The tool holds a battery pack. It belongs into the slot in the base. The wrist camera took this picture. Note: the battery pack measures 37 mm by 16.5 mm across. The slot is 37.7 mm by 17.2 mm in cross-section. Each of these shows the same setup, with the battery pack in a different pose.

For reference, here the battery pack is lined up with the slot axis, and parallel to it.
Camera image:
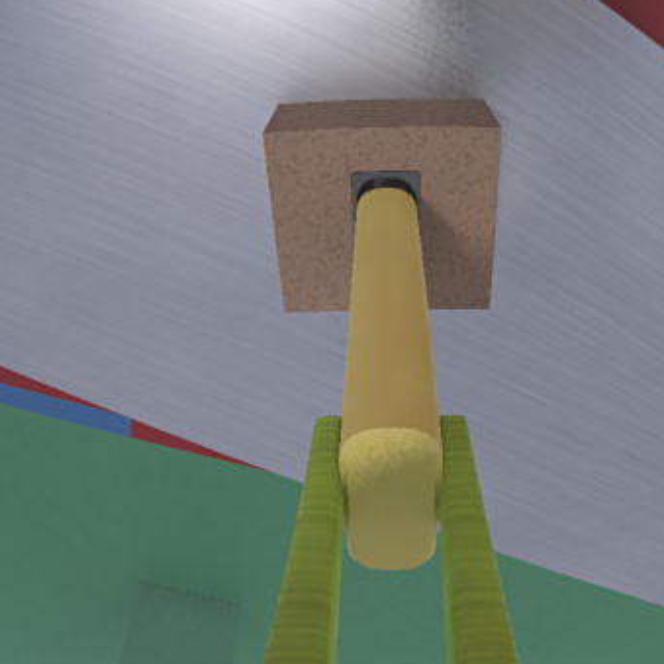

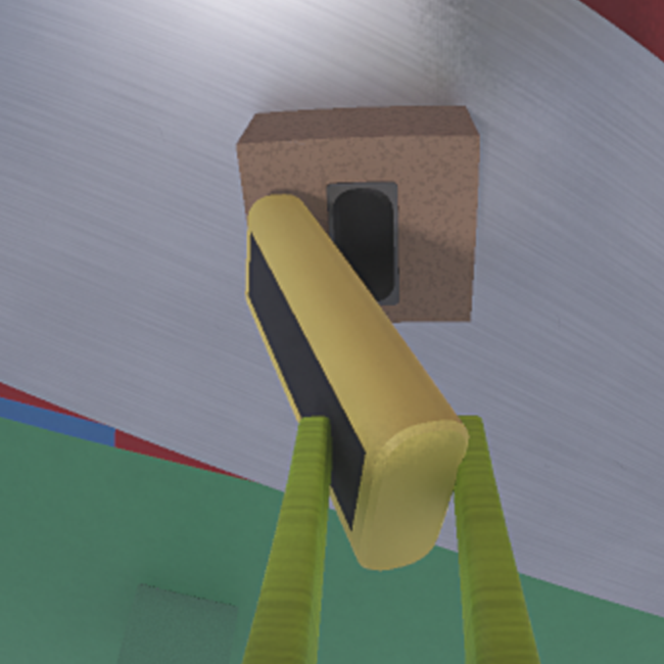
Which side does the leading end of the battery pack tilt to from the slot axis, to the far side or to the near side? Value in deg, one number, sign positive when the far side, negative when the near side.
4
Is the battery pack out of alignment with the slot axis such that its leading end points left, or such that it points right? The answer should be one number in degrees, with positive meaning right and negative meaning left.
-21
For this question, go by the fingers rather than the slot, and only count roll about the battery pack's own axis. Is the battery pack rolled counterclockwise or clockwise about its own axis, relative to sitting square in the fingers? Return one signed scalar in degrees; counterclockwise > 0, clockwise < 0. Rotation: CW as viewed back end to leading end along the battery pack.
-10
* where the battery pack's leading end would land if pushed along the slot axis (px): (277,243)

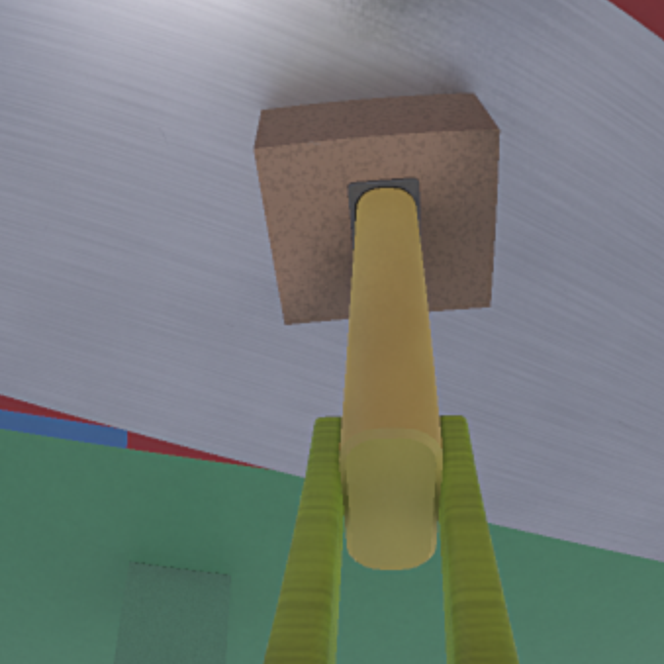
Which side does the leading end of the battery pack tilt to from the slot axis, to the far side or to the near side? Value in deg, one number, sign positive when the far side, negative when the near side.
5
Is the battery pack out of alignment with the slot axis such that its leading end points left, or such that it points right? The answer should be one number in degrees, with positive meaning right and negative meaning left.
4
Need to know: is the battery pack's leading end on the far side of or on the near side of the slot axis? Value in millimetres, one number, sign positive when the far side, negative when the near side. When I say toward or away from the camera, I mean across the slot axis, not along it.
-0.3
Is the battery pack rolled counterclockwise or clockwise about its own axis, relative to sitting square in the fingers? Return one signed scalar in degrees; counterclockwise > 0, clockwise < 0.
0
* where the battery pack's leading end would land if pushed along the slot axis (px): (386,243)

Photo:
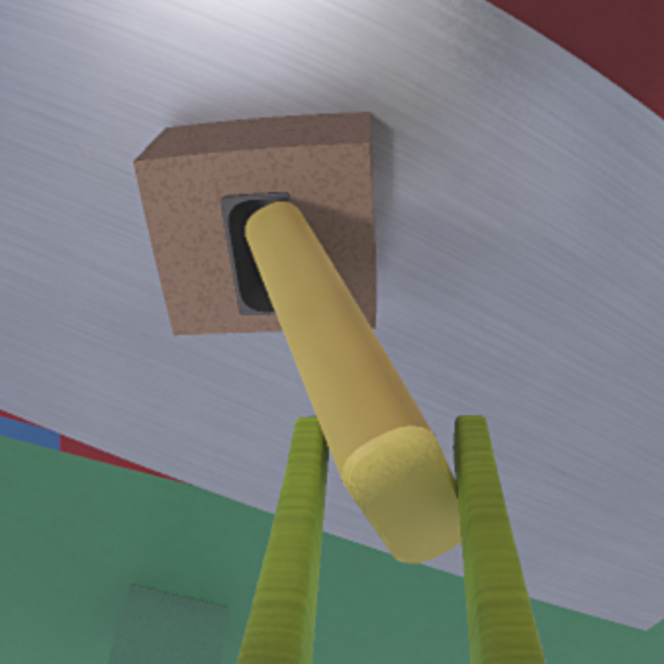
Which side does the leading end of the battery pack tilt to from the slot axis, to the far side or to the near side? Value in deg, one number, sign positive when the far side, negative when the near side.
7
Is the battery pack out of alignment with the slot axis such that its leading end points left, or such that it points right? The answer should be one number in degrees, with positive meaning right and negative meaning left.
-17
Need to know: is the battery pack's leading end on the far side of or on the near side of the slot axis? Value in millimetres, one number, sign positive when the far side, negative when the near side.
-4.7
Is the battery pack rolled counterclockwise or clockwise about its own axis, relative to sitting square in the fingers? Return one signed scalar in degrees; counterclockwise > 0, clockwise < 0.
20
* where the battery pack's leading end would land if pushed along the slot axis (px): (293,251)
